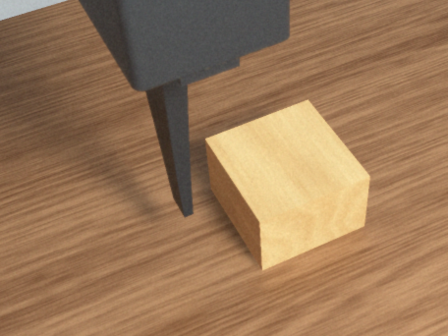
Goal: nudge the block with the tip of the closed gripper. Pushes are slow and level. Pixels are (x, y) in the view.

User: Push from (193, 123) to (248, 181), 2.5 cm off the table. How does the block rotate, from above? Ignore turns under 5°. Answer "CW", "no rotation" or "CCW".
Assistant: CCW
